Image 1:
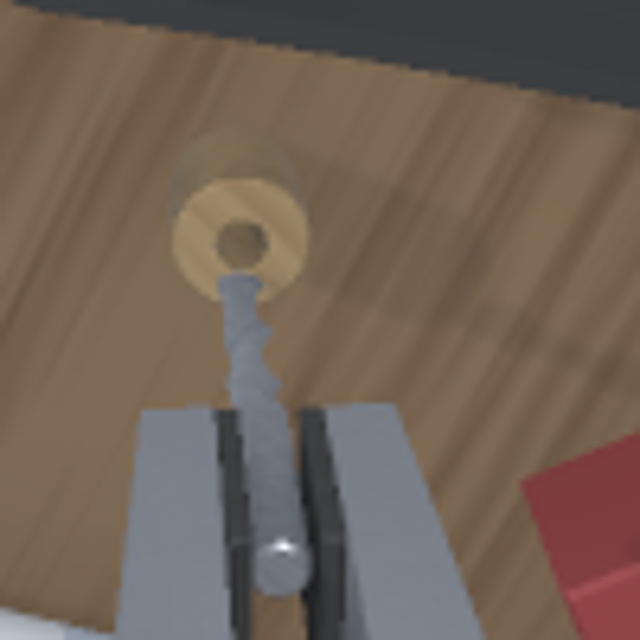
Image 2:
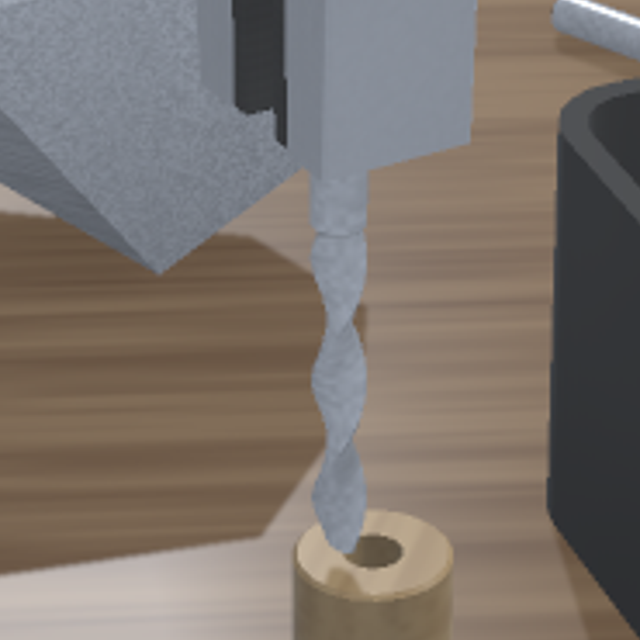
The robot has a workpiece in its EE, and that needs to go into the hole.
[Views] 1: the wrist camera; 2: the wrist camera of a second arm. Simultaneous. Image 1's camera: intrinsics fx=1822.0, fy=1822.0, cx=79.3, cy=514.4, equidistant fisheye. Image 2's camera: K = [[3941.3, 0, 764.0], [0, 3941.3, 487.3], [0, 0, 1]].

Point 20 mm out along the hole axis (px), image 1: [253, 327]
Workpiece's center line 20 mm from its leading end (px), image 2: [338, 329]
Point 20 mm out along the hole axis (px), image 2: [373, 343]
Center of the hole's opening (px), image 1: [241, 244]
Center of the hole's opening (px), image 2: [373, 551]
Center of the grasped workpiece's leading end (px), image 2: [339, 539]
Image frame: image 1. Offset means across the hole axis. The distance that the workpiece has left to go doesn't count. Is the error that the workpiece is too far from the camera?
Yes
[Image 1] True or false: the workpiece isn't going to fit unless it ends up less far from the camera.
True
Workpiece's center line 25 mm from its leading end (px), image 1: [256, 396]
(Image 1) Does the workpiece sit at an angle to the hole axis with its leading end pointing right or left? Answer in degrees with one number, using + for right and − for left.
0
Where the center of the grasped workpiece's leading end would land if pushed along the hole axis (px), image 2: [339, 561]
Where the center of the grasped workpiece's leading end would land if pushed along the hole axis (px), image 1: [239, 274]
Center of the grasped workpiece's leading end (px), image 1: [240, 282]
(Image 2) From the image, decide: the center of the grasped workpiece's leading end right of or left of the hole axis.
Left
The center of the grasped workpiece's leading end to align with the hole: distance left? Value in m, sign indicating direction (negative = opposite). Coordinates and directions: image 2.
-0.0028
